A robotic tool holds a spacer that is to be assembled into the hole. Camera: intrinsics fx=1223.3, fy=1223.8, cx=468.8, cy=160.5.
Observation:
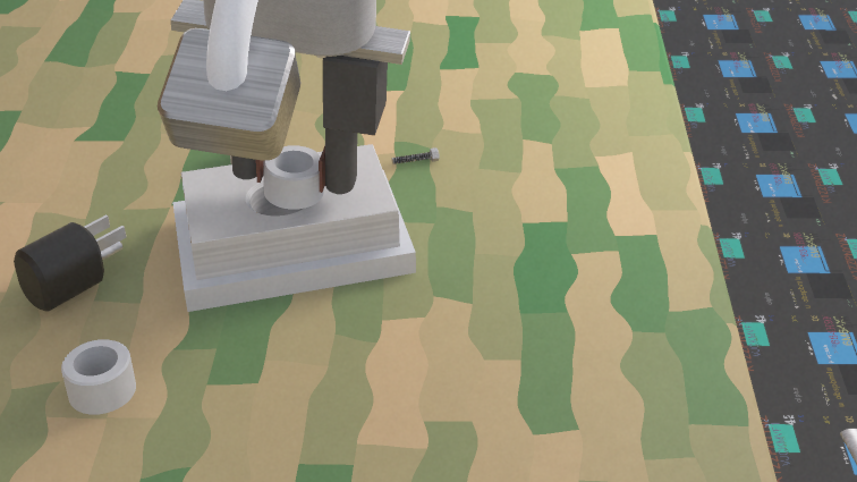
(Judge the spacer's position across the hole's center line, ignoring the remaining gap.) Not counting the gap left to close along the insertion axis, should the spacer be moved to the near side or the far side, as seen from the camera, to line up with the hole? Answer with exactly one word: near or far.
far
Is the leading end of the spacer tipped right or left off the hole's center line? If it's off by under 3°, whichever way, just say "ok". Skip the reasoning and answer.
Left
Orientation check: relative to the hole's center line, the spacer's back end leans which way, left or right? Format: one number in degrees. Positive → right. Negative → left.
5
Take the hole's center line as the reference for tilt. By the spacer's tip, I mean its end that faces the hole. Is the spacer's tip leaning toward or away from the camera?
It's leaning away from the camera.
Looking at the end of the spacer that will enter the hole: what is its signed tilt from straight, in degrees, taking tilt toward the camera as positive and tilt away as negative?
-2°
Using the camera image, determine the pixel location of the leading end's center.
[293, 191]
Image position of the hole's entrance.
[279, 195]
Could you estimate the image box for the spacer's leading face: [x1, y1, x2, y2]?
[264, 174, 323, 209]
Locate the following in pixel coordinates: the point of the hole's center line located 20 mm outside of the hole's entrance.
[276, 160]
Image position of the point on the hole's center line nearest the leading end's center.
[279, 188]
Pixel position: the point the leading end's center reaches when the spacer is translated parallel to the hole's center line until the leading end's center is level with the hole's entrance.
[294, 198]
